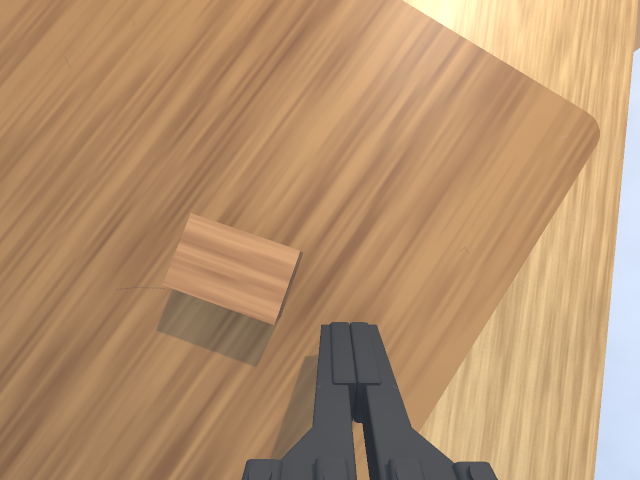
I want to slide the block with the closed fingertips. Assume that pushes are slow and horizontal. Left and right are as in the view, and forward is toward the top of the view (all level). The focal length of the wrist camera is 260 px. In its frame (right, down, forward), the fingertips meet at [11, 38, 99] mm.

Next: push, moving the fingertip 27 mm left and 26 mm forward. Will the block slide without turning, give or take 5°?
No.
